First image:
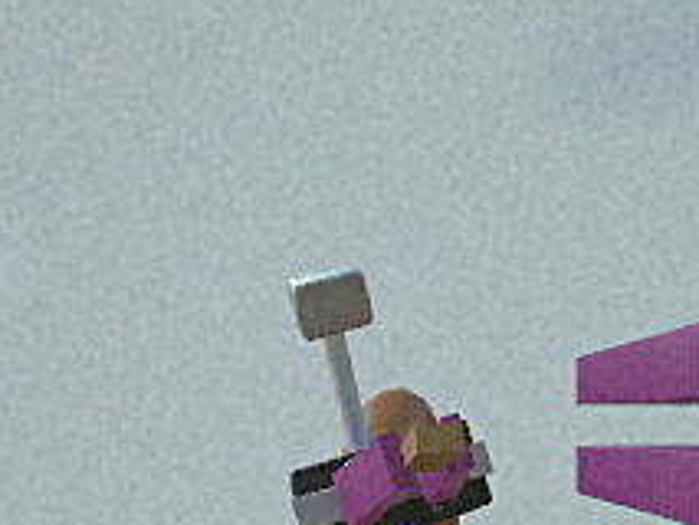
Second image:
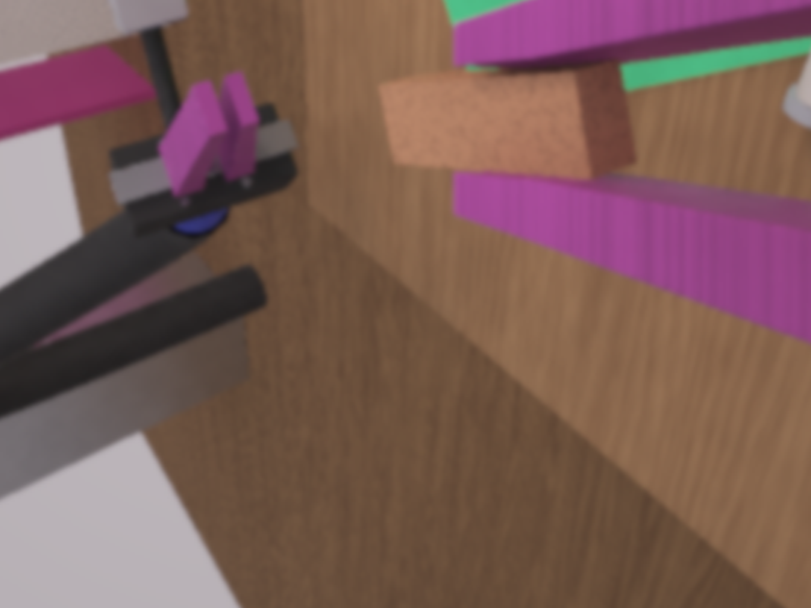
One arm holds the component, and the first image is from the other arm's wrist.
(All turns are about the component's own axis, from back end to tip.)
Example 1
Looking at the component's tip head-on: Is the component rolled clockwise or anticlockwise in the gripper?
clockwise
